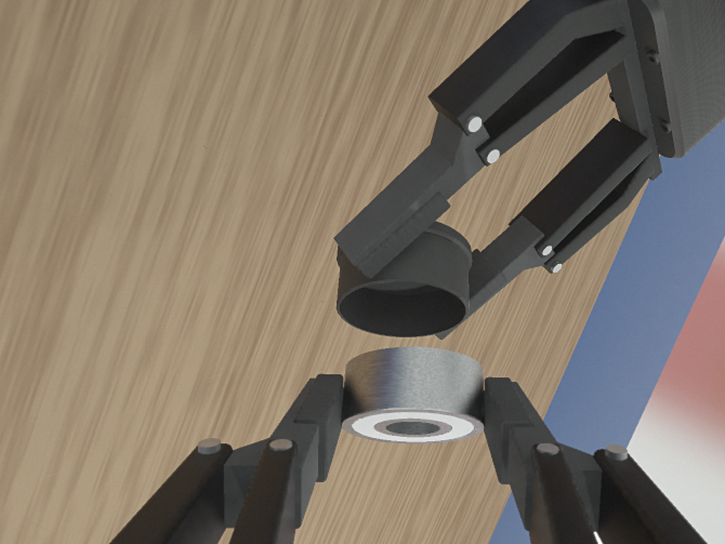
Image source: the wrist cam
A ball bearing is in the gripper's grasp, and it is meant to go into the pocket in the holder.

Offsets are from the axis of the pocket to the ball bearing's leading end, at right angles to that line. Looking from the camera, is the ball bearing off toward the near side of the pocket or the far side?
Near side
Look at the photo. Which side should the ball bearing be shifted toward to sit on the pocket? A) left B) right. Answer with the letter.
A
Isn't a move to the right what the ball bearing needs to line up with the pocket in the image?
No
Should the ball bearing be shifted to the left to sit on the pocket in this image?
Yes
